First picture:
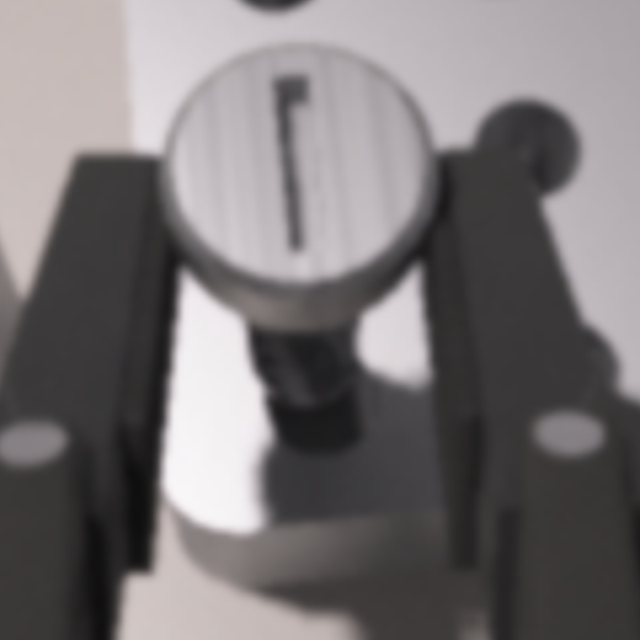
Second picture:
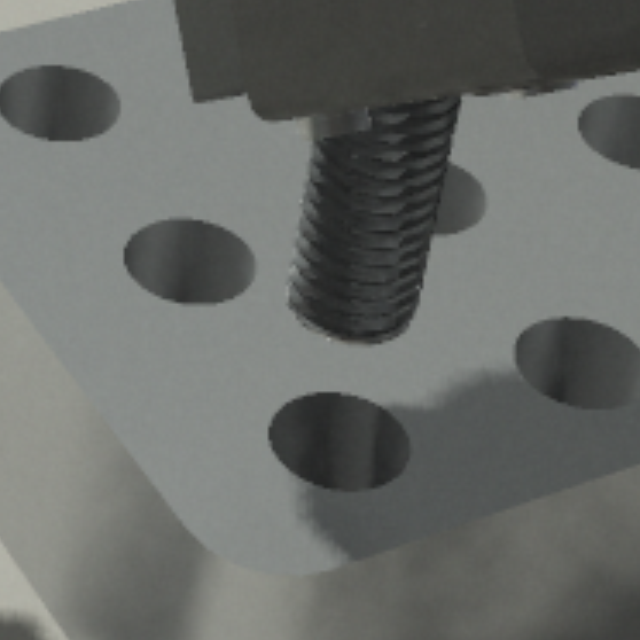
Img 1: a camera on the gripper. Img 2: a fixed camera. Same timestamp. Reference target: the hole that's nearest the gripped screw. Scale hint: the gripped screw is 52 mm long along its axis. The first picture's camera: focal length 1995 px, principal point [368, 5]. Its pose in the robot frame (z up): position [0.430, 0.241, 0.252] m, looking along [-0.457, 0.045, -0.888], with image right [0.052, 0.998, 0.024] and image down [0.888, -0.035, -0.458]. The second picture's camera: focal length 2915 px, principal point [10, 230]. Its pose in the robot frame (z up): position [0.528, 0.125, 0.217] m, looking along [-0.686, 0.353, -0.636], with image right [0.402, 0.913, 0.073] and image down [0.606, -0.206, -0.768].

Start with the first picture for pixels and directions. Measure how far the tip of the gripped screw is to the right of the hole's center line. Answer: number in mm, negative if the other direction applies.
-2

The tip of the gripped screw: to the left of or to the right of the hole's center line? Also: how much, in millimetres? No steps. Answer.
left, 2 mm

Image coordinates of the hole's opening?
[320, 398]

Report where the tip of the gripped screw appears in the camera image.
[303, 353]

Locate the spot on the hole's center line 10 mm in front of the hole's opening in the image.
[321, 372]

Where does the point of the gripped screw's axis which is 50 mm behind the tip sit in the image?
[299, 172]

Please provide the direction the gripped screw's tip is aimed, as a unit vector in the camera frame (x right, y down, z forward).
[-0.02, 0.45, 0.89]

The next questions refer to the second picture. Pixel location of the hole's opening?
[339, 440]

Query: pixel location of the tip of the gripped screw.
[350, 304]

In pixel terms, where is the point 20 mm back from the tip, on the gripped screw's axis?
[384, 127]

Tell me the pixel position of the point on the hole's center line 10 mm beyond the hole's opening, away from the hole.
[355, 361]

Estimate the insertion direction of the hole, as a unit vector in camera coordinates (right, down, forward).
[-0.07, 0.77, 0.64]

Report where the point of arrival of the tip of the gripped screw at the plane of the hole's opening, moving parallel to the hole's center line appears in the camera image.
[322, 446]

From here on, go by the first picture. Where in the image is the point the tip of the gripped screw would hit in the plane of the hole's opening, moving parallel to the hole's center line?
[304, 400]
